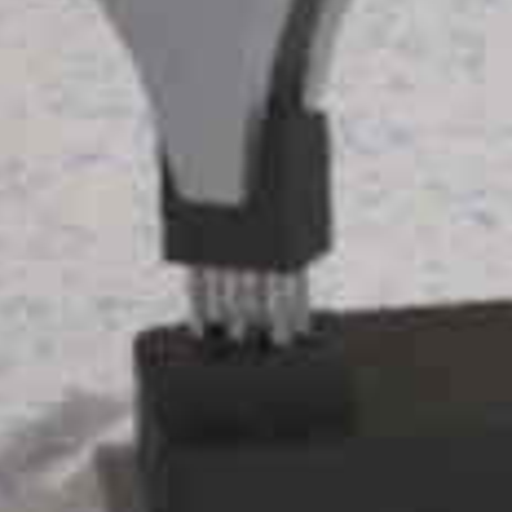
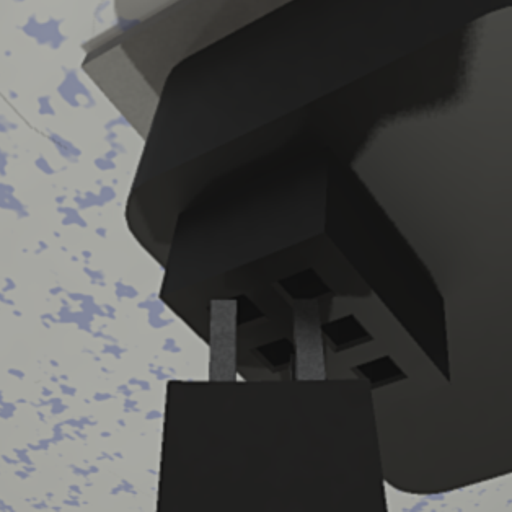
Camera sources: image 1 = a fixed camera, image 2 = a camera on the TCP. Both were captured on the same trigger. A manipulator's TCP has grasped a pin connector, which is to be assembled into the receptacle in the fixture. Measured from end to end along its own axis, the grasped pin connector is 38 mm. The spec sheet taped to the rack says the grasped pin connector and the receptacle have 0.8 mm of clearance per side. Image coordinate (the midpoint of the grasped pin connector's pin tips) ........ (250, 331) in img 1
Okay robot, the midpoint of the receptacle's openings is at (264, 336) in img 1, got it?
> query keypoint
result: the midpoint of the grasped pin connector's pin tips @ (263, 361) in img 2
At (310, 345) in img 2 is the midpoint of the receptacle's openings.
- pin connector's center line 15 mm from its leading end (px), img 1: (247, 247)
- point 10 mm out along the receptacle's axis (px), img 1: (263, 282)
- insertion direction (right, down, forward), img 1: [0.01, 0.97, 0.24]
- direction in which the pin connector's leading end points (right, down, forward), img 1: [0.03, 0.99, 0.12]
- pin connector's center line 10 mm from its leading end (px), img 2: (265, 436)
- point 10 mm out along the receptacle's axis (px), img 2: (305, 421)
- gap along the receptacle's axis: 2.8 mm
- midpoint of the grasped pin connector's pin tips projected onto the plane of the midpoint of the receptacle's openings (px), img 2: (265, 341)
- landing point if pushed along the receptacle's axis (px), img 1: (251, 346)
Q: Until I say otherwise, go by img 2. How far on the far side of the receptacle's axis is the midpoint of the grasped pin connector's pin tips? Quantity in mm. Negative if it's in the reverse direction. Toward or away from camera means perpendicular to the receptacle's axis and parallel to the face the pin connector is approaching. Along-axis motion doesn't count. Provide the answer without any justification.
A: -0.1
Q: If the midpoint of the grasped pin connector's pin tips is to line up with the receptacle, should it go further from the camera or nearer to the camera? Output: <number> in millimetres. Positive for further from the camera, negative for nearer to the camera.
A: 0.1
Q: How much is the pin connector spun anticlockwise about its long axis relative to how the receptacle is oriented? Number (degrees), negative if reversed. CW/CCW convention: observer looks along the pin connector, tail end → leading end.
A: -34
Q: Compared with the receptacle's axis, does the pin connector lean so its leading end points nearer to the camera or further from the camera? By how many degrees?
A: 4° further
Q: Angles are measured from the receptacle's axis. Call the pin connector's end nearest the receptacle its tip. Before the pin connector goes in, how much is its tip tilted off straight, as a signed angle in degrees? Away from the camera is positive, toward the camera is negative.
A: +4°
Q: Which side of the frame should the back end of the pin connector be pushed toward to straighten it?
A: Left
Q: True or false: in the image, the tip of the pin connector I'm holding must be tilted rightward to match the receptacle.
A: True
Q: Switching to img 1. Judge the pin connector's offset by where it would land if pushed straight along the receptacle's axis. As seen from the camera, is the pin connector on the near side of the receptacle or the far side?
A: near
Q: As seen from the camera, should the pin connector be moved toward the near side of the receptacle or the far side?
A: far
